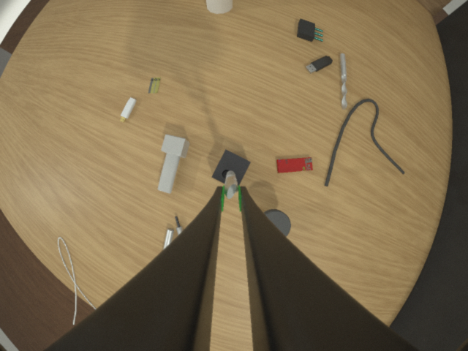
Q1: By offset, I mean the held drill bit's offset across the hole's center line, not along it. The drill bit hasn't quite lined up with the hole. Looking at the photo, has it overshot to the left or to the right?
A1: It has overshot to the right.

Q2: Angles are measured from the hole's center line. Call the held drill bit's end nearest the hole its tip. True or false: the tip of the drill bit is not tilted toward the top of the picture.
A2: False
